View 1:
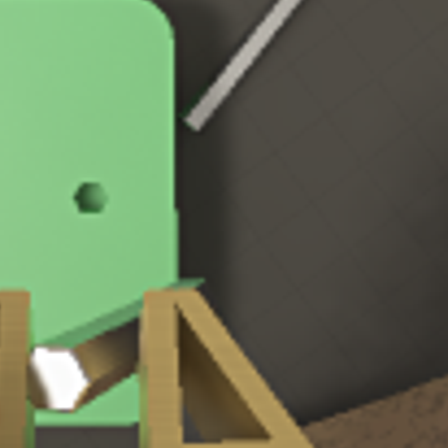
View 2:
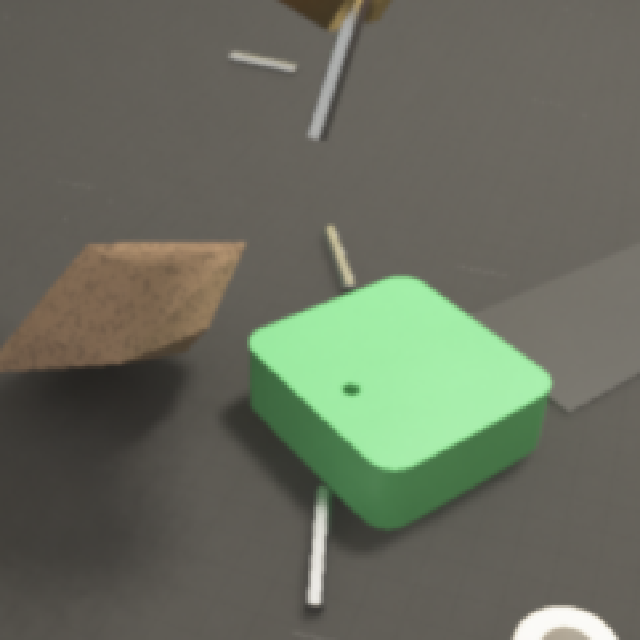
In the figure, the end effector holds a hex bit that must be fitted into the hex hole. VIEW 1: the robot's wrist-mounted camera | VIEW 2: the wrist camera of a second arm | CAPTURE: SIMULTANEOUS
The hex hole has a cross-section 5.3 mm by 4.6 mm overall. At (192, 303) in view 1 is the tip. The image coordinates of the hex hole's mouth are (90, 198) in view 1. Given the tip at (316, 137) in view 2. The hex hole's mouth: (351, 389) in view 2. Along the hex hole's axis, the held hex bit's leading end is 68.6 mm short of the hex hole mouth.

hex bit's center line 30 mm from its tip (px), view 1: (86, 361)
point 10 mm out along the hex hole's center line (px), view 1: (91, 201)
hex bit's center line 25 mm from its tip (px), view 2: (350, 25)
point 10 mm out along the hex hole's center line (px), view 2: (353, 358)
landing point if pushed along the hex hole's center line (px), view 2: (307, 388)
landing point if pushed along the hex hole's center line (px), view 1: (152, 241)
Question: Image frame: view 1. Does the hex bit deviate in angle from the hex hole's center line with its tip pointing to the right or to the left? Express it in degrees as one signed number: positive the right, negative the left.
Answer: 18
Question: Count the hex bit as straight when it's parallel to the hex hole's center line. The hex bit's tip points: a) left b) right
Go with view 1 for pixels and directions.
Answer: b
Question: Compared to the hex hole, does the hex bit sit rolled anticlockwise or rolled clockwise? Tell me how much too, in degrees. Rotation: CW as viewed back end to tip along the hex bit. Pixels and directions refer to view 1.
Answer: Can't tell exactly from this view: probably between 23 degrees clockwise and 8 degrees anticlockwise. A closer look or another angle would help.
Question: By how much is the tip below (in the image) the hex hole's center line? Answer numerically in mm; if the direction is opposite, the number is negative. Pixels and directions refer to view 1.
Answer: 6
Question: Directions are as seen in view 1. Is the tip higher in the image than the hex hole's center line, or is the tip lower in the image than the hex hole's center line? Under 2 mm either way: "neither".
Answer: lower
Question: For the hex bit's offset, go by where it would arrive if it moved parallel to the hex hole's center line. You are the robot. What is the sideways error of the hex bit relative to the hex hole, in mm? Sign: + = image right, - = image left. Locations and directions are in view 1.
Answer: +9 mm
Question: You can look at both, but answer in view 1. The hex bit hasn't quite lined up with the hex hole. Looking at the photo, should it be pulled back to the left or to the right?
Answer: It should be pulled back to the left.
